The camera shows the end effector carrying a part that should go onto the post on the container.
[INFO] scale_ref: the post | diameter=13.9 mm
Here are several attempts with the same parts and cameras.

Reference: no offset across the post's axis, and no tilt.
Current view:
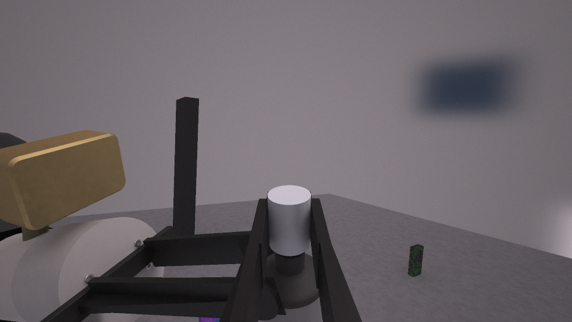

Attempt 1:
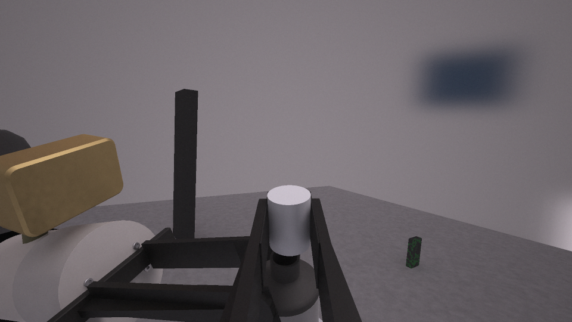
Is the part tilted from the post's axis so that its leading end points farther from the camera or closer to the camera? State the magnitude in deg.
Closer, 2 deg
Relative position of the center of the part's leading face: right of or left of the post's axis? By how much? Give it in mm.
Right, 2.3 mm
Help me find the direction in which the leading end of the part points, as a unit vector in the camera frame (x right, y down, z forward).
[0.02, 0.94, 0.34]

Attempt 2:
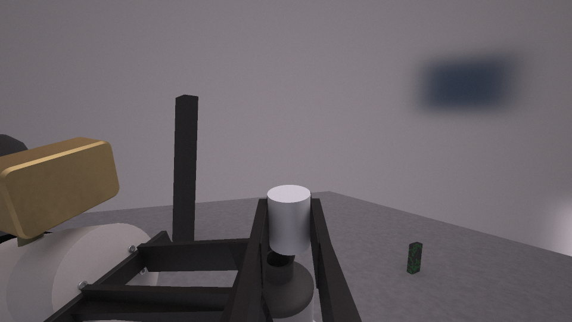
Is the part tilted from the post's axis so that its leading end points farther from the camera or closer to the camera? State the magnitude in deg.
Closer, 3 deg
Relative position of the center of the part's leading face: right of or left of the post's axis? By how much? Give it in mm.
Right, 5.3 mm
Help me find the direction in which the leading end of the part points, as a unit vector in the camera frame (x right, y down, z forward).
[0.02, 0.95, 0.30]

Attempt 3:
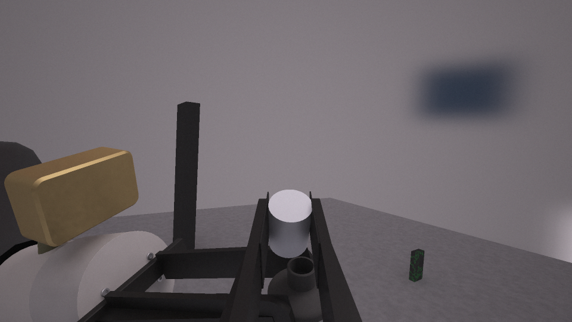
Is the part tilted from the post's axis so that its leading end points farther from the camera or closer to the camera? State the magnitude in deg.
Farther, 19 deg
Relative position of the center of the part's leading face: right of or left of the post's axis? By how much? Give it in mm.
Left, 6.2 mm
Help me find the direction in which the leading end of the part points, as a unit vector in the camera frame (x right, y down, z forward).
[-0.03, 0.79, 0.61]

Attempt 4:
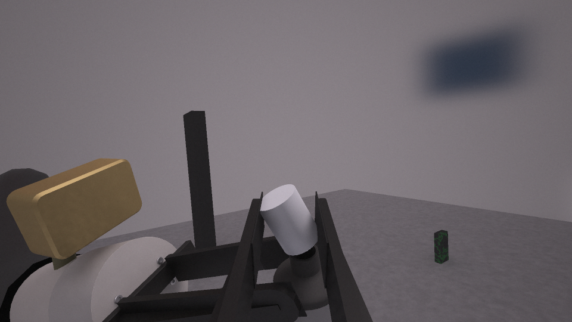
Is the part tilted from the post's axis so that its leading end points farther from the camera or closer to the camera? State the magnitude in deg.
Closer, 1 deg
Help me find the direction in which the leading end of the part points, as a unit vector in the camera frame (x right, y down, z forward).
[0.47, 0.84, 0.28]

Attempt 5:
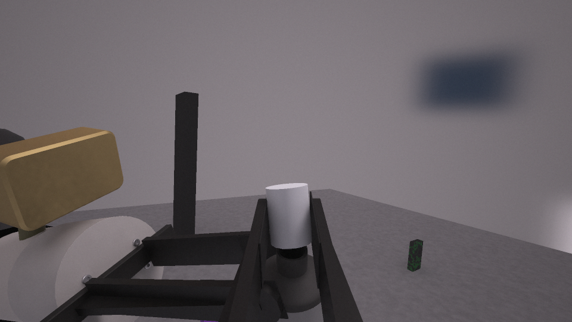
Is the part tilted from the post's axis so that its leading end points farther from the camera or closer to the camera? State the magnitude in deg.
Closer, 19 deg
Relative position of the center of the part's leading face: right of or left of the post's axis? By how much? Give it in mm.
Left, 0.1 mm
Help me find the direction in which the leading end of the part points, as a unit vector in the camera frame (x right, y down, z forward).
[0.09, 1.00, 0.02]

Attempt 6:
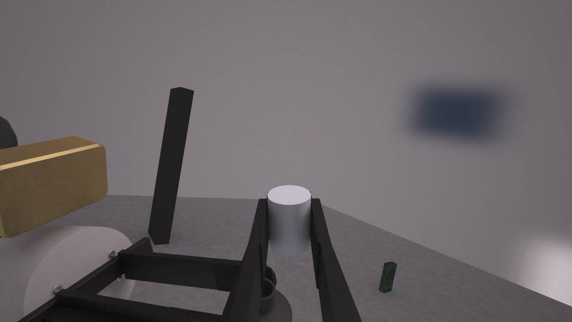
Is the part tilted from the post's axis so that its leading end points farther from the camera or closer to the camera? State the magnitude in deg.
Farther, 1 deg
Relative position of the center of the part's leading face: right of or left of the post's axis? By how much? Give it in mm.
Right, 10.2 mm
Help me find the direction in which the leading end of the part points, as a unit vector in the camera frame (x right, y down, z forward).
[0.01, 0.94, 0.34]

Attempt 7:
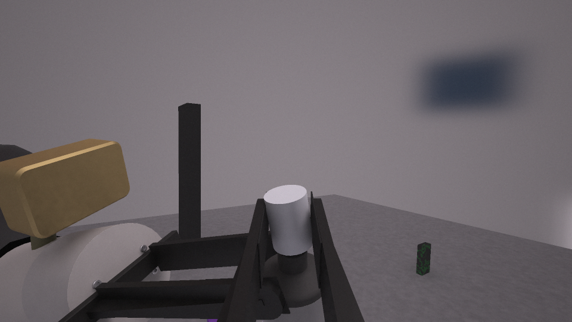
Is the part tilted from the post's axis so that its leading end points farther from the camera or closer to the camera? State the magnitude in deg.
Closer, 1 deg
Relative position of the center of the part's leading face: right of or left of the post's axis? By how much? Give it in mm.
Right, 0.7 mm
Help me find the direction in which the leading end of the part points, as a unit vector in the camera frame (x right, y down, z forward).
[0.15, 0.94, 0.30]
